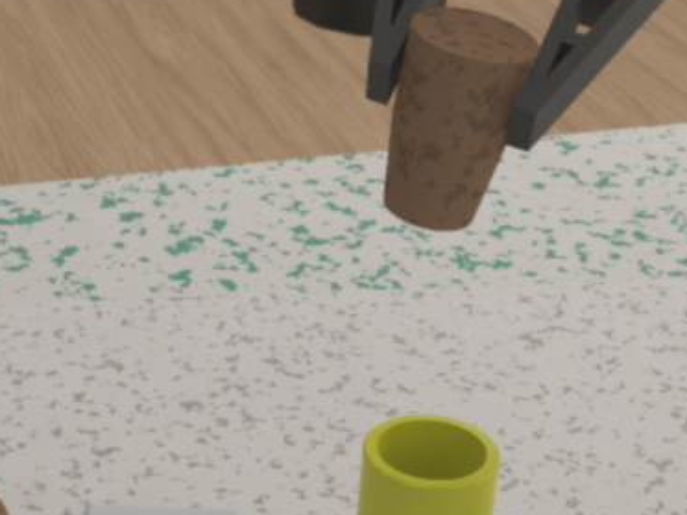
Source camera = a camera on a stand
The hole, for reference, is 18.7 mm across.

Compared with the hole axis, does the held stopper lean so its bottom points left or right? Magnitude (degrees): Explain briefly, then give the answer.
Bottom at (428, 207)
20 mm back along its center line: (460, 90)
If it were straight, that would be at (440, 85)
The difference has a component of 20.0 px right
At about 6.78 px/mm, that's 20.0 / 6.78 = 2.9 mm
Its back end leans asin(2.9 / 20) = 8° that way, so its bottom points left
=> Left, 8 degrees
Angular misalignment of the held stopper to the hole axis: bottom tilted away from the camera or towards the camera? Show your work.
If it were straight, the held stopper would be seen about 65° from end-on
It's seen about 63° from end-on
Its back end leans 65 - 63 = 2° towards the camera, so its bottom points away from the camera
=> Away
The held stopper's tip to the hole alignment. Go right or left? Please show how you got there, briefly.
Bottom at (428, 207), hole at (431, 449)
Gap along the axis ≈ 45.0 mm
Pushed straight in, it lands at (403, 452)
Its miss has a component of 28.1 px left
Scale that way ≈ 5.99 px/mm
Offset = 28.1 / 5.99 = 4.7 mm
=> Right
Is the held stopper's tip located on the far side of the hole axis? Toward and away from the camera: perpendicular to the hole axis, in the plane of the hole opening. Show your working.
Bottom at (428, 207), hole at (431, 449)
Gap along the axis ≈ 45.0 mm
Pushed straight in, it lands at (403, 452)
Its miss has a component of 6.0 px towards the camera
Scale that way ≈ 3.19 px/mm
Offset = 6.0 / 3.19 = 1.9 mm
=> No
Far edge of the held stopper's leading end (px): (430, 187)
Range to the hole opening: 30.0 cm
